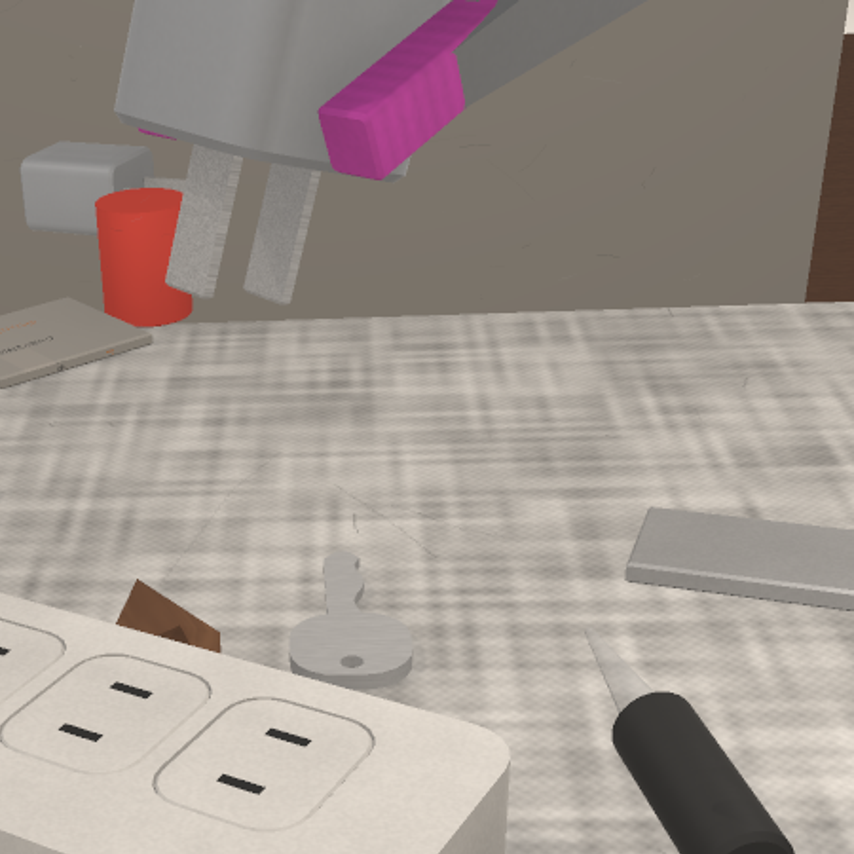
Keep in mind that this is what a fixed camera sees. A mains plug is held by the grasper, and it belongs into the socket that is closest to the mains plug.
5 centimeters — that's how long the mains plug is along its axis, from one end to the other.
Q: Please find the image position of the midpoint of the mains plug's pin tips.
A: (227, 295)

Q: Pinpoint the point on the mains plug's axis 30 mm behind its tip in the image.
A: (290, 15)

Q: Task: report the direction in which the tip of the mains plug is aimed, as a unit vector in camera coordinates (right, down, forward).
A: [-0.21, 0.91, 0.36]

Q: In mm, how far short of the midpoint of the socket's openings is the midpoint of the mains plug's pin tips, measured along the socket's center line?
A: 66.3 mm

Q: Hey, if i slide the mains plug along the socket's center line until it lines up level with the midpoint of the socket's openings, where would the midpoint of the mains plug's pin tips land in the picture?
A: (250, 774)

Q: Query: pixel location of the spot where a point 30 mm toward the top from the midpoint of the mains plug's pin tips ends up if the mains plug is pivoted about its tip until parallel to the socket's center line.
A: (214, 13)

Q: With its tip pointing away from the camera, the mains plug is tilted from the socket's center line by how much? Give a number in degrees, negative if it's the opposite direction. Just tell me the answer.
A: -10

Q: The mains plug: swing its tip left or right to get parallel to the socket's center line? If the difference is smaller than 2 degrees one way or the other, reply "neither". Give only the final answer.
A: right

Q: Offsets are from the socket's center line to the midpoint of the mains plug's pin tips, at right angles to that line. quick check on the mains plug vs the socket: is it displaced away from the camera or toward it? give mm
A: toward the camera, 3.3 mm

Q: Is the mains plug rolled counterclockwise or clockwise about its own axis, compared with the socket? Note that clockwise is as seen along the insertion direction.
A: clockwise
